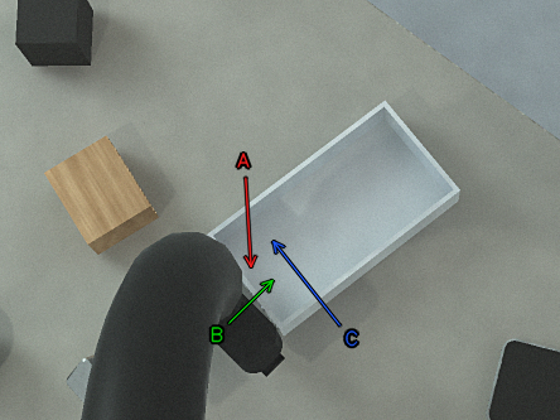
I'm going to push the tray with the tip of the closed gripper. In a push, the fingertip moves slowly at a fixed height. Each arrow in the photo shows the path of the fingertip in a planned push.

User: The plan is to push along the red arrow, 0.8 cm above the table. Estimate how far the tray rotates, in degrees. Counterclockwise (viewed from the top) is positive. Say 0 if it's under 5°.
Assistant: 31

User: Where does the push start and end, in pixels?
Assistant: From (245, 177) to (251, 266)
